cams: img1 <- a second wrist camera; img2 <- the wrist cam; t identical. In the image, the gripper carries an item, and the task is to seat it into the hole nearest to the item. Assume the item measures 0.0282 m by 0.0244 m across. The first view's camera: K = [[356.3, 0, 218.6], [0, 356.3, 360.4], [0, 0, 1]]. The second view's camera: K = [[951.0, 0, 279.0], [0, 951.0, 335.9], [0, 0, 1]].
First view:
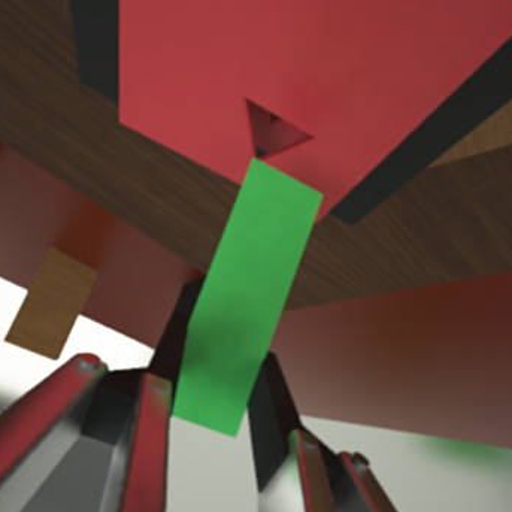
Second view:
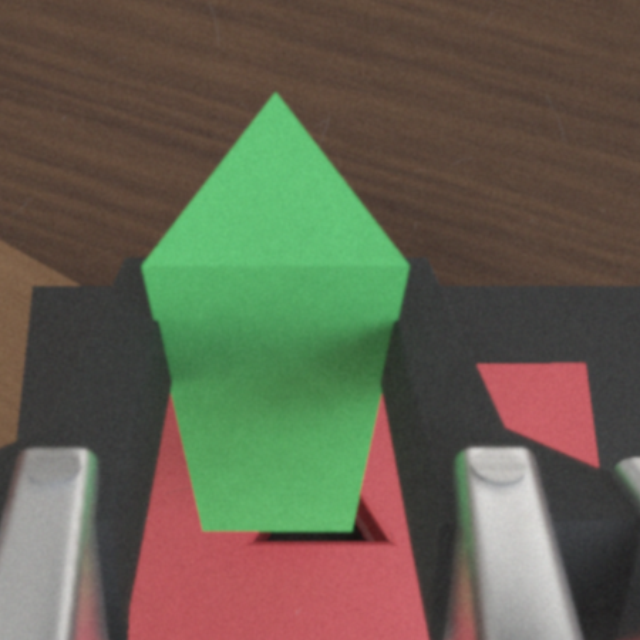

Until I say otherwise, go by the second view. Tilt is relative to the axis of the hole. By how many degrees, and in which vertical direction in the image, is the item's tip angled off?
7° down

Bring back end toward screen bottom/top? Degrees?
Toward screen bottom, 7°

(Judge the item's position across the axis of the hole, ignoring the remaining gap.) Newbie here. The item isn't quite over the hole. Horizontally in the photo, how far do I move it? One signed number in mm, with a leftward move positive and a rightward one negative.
-9.4 mm

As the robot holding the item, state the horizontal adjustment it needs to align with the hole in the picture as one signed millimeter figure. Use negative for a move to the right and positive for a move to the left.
-9.4 mm

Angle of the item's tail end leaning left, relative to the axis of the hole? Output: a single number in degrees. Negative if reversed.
0
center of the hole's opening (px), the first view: (270, 137)
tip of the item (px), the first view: (279, 187)
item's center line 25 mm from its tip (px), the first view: (257, 248)
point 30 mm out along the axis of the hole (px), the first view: (247, 201)
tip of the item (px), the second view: (277, 490)
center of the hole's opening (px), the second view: (321, 501)
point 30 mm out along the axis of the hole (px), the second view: (328, 467)
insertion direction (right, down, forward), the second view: [0.00, 0.37, 0.93]
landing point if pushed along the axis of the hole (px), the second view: (277, 511)
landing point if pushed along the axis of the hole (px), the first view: (294, 144)
